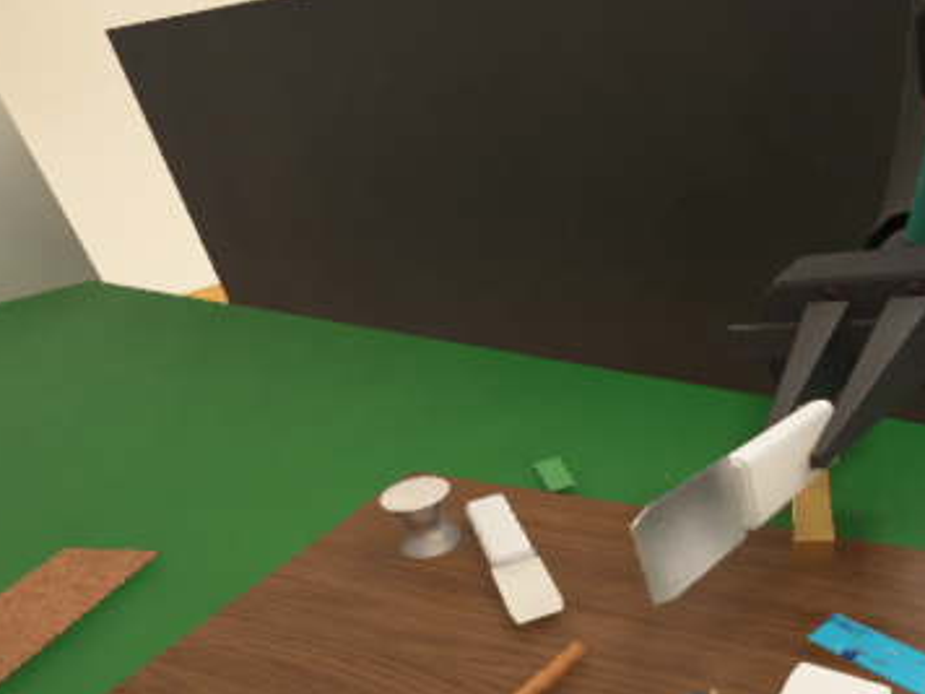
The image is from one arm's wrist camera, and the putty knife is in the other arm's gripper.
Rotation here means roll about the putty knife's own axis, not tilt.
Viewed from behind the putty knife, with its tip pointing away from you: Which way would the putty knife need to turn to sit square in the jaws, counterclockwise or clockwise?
counterclockwise

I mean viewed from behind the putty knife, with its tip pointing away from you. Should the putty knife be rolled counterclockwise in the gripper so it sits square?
yes

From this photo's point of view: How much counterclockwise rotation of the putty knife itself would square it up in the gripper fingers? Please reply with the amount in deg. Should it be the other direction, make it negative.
-9

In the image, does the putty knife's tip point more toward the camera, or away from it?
toward
